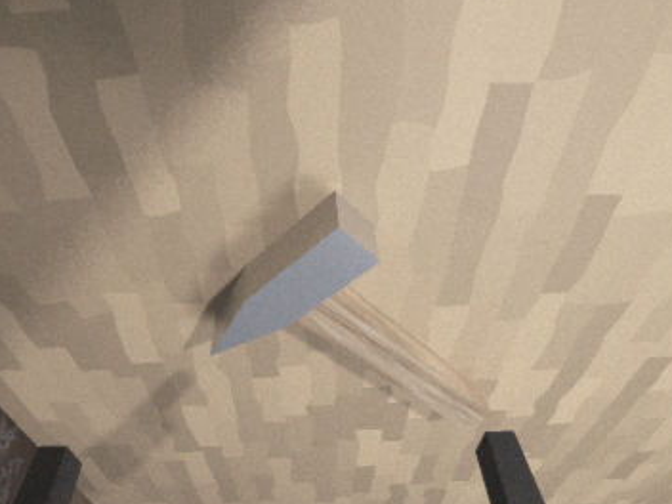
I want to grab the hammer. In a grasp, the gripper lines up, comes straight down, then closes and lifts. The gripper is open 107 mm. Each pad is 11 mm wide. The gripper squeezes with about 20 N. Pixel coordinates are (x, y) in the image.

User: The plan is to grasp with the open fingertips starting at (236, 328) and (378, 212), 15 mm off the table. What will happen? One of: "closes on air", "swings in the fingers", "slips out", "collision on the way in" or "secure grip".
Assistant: collision on the way in
